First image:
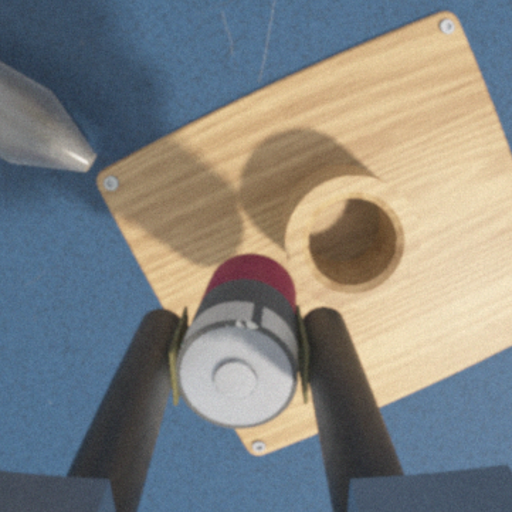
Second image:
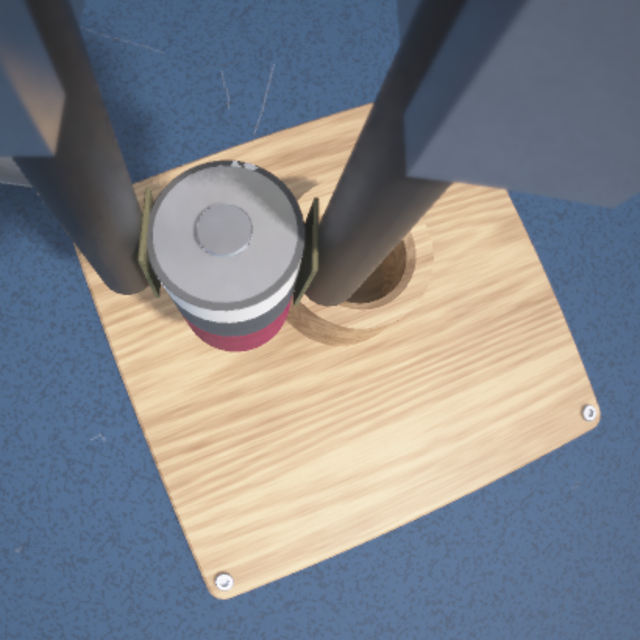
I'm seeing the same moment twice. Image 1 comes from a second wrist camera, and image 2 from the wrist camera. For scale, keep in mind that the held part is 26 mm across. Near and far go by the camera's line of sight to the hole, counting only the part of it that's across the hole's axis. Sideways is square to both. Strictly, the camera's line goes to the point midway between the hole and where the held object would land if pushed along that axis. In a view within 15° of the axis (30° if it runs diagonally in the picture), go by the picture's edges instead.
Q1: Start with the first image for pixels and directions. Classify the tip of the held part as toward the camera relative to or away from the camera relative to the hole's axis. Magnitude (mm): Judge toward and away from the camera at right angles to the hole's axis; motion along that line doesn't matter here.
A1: away, 8 mm
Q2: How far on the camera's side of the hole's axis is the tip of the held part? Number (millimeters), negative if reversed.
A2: -8
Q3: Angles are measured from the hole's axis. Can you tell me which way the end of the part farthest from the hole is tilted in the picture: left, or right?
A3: Left
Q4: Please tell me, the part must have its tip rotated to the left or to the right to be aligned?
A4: To the left.
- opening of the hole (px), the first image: (354, 244)
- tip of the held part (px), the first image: (251, 295)
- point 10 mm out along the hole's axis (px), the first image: (359, 253)
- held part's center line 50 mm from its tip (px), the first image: (235, 378)
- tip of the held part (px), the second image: (236, 298)
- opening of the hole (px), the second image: (358, 250)
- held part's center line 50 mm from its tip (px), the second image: (224, 231)
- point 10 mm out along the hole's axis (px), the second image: (366, 238)
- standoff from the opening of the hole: 2 mm
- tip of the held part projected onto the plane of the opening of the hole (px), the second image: (236, 300)
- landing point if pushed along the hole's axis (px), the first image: (251, 293)
